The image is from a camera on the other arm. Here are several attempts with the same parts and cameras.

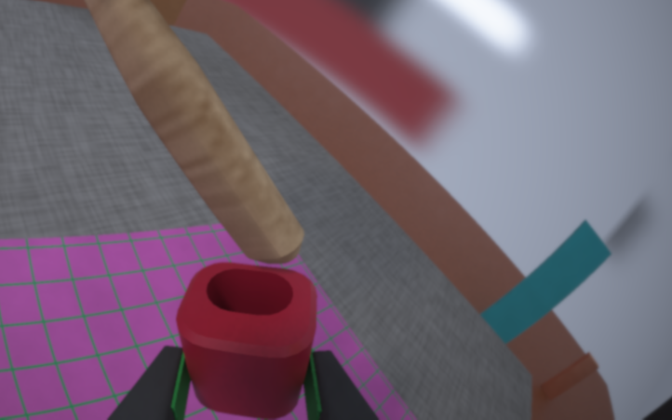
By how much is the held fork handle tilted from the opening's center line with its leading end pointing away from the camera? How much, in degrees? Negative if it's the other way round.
-1
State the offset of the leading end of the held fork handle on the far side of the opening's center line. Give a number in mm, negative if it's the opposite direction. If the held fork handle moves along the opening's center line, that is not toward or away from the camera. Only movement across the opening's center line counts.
7
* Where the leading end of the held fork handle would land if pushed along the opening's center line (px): (280, 270)

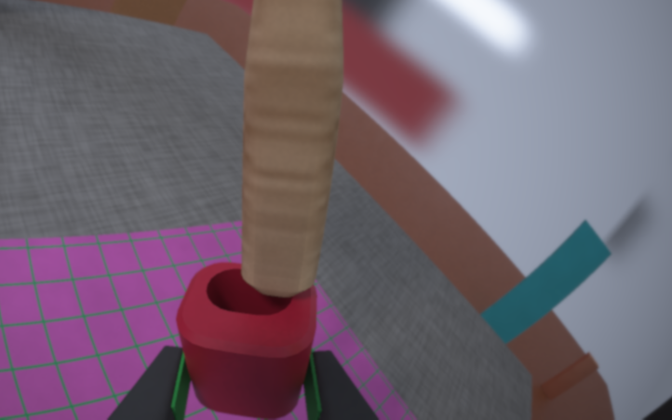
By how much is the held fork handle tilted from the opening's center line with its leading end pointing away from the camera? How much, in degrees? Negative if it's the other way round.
0
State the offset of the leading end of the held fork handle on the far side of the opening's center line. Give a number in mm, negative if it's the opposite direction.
0
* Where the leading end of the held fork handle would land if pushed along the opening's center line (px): (276, 292)

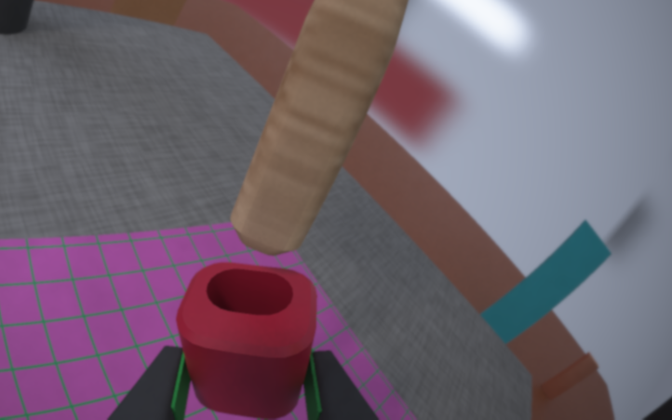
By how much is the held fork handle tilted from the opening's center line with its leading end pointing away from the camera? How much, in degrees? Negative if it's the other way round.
1
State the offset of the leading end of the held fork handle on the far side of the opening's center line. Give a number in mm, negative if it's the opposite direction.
4
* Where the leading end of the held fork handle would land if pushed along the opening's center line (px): (259, 279)

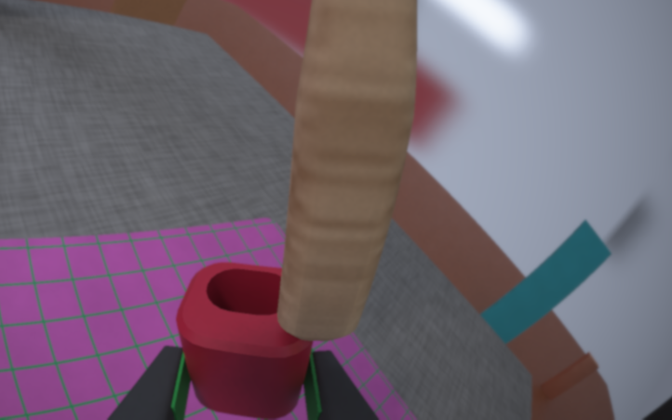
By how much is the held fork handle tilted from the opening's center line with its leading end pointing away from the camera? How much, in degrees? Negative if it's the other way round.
0
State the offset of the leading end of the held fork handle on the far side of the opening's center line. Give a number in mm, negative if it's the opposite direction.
-10
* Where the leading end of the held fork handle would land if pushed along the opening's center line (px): (315, 330)

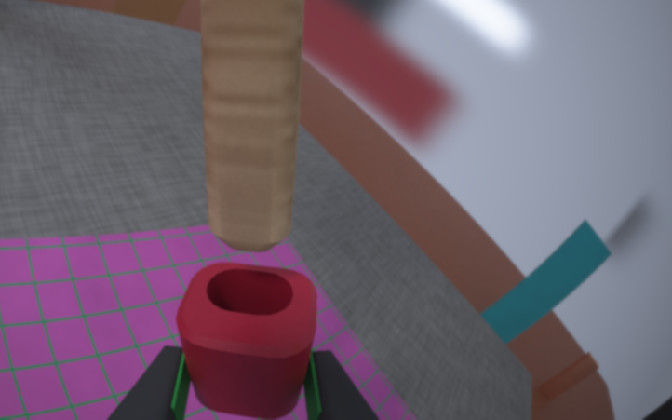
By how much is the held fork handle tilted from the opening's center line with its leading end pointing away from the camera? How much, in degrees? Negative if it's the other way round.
0
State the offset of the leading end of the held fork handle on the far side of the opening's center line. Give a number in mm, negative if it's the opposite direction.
0
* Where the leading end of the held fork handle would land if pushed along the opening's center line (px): (249, 290)

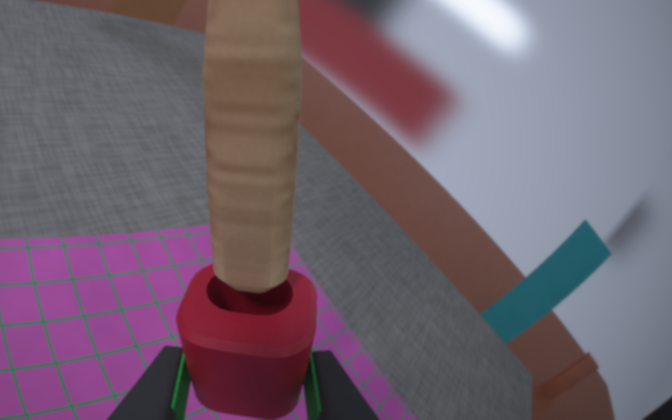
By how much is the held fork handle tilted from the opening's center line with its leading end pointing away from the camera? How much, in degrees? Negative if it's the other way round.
0
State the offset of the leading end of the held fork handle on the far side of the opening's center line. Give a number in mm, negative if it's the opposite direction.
0
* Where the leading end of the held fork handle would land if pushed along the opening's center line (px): (250, 291)

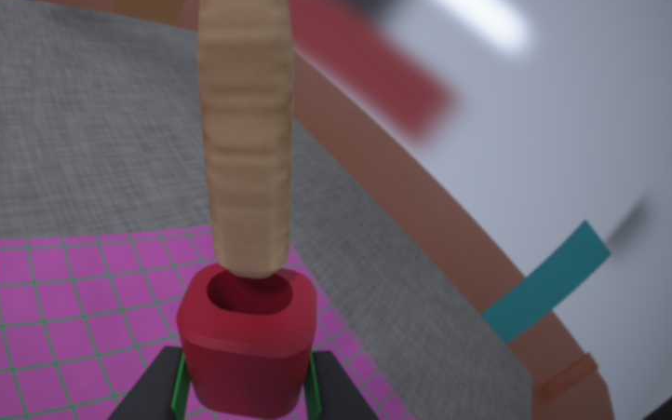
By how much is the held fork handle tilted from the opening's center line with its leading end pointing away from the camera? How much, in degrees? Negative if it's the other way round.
0
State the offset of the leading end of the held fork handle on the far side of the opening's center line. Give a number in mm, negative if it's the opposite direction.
2
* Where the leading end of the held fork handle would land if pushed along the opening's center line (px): (251, 284)
